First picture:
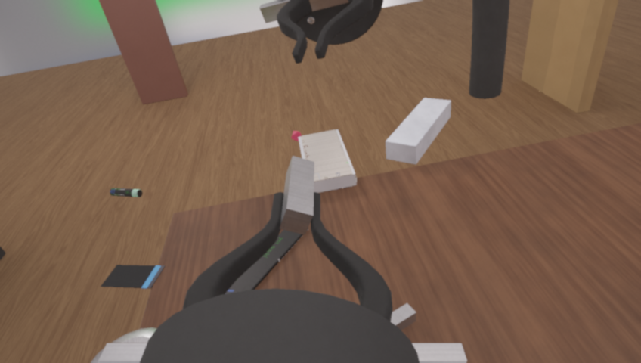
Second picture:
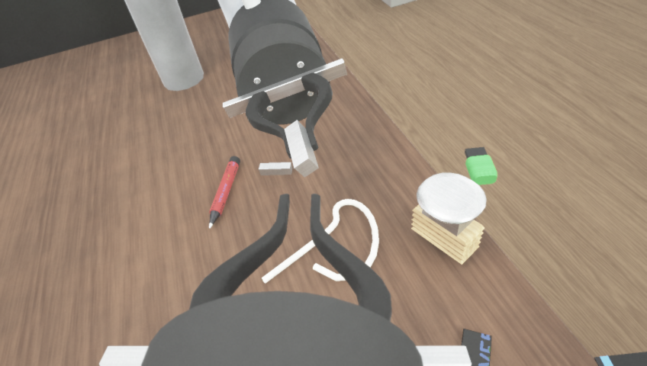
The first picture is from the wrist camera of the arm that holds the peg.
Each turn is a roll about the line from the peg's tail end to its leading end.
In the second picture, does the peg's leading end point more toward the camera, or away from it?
Toward
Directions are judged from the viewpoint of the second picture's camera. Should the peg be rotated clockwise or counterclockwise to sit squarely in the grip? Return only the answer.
Clockwise
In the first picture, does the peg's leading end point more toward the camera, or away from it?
Away
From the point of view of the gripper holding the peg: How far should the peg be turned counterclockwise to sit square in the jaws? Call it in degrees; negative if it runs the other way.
19
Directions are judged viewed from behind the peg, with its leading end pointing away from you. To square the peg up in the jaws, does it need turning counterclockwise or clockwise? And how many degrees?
19° counterclockwise
